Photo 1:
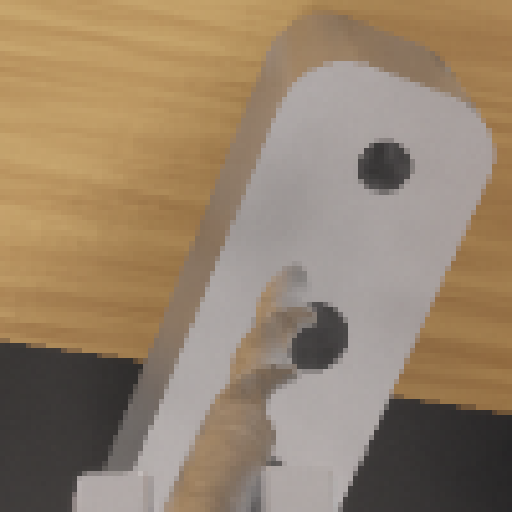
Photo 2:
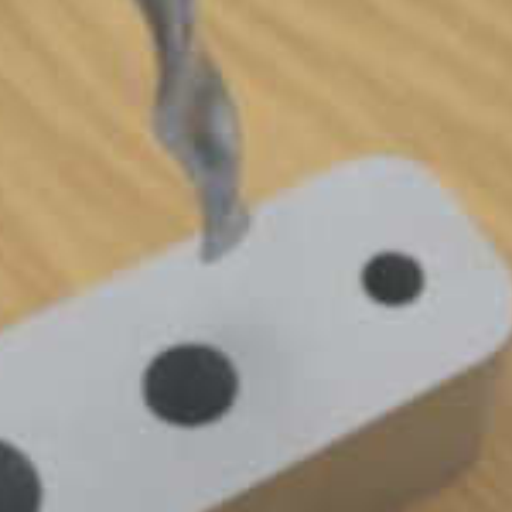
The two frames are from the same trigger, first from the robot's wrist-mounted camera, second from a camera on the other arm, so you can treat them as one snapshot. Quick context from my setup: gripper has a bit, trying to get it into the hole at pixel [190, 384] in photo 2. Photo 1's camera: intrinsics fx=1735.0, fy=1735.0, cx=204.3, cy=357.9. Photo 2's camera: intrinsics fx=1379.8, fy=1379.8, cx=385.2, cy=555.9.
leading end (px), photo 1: x=296, y=291
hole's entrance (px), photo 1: x=311, y=336
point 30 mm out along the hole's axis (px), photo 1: x=329, y=427
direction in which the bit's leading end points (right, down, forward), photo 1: [0.17, -0.34, 0.92]
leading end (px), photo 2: x=226, y=236
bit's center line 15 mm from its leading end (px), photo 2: x=195, y=124
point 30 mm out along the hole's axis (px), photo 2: x=160, y=217
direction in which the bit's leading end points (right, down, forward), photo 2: [0.09, 0.49, 0.86]
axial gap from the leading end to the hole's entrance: 11.8 mm
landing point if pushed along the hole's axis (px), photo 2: x=232, y=299
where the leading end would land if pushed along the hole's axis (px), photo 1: x=290, y=261
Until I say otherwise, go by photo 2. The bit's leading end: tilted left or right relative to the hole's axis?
right
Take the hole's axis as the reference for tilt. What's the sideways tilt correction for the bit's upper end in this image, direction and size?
Right, 6°
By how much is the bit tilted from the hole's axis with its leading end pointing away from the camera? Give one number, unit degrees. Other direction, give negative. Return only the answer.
-9
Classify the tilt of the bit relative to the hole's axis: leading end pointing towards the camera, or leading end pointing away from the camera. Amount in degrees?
9° towards
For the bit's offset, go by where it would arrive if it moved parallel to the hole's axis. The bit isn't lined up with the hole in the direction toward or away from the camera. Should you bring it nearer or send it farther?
Nearer
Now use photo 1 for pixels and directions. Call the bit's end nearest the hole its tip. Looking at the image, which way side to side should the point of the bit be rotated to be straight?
Left
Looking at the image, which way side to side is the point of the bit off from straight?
Right
